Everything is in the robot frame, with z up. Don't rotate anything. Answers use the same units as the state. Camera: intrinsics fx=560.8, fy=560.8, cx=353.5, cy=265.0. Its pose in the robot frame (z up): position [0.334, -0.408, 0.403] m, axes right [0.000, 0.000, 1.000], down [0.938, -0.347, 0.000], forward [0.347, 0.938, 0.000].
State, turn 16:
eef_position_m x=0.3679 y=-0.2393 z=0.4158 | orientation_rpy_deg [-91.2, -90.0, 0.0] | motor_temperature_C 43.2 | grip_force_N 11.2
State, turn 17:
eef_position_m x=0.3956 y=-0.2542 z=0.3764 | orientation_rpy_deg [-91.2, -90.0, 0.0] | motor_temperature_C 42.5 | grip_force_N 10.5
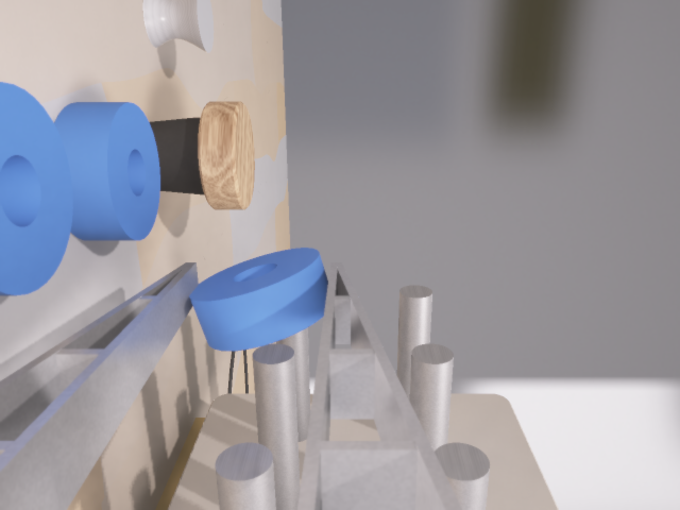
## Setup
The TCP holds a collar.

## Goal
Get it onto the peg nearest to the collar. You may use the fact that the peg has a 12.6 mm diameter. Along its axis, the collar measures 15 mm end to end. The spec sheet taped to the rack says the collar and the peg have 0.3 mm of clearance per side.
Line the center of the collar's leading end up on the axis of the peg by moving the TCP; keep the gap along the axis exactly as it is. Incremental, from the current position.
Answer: x=0.0000 y=0.0000 z=0.0000

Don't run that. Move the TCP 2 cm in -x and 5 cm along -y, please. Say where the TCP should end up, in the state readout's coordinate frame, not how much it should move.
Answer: x=0.3756 y=-0.3042 z=0.3764

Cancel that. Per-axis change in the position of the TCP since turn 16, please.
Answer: x=0.0277 y=-0.0149 z=-0.0394
